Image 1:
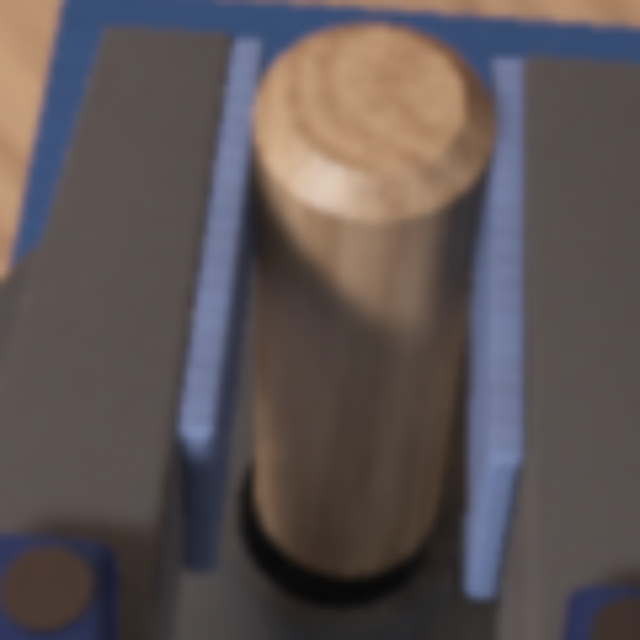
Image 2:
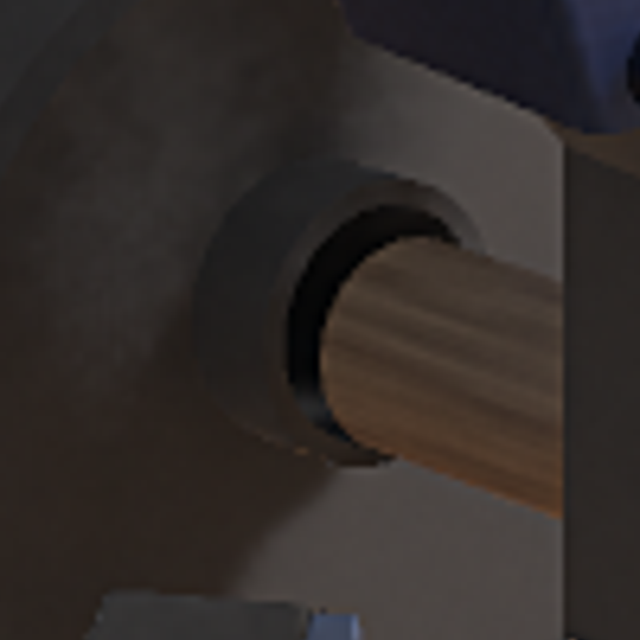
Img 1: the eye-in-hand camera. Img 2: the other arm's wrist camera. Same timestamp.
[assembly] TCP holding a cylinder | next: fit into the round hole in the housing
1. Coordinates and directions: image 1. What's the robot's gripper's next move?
It's lined up and straight, so guide it straight in.

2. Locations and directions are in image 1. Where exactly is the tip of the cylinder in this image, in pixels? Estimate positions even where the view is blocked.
(346, 498)

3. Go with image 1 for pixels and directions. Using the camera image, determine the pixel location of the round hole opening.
(338, 510)

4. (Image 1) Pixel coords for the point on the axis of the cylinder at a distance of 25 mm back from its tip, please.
(357, 348)

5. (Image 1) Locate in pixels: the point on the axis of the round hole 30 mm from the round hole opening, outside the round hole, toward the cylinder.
(349, 327)

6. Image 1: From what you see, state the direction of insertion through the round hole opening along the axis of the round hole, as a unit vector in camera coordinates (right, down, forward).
[0.00, 0.63, 0.78]

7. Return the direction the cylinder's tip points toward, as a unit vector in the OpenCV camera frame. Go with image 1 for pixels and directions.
[0.00, 0.63, 0.78]

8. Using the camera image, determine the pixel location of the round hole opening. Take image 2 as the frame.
(382, 324)

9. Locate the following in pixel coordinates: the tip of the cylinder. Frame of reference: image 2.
(388, 338)

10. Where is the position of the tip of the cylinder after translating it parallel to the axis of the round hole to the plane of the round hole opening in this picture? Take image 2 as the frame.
(375, 333)

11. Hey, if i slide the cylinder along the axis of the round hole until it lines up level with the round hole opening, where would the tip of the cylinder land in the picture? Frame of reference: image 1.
(345, 505)
